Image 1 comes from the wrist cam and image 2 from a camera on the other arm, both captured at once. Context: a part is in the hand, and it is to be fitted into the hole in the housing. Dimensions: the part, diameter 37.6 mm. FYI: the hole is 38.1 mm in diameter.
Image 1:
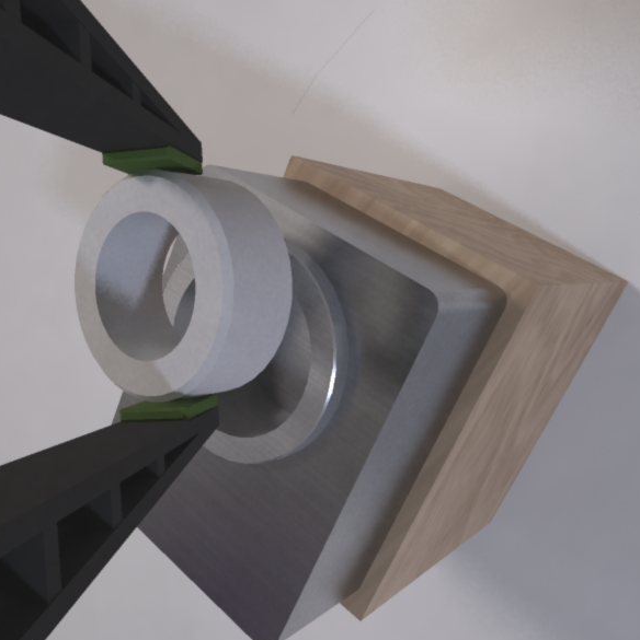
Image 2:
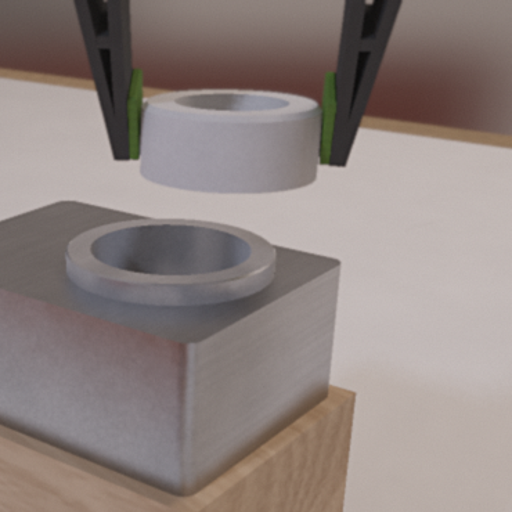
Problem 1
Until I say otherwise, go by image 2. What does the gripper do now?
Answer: Tilt the part's back end 2.0° closer to the camera, pivoting on its leading end. Move the part 12 mm left and 13 mm farther from the camera. Then guide it straight in.
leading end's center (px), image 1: [208, 286]
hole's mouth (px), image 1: [236, 348]
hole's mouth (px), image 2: [170, 248]
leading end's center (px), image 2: [227, 173]
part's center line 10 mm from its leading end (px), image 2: [230, 126]
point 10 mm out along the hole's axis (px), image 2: [171, 207]
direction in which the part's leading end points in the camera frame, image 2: [0.00, 0.92, 0.39]
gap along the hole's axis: 21 mm
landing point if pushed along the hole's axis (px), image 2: [222, 268]
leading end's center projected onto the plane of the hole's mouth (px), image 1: [281, 284]
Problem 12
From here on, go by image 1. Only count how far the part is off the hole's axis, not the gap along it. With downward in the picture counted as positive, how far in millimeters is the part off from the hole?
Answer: -12 mm
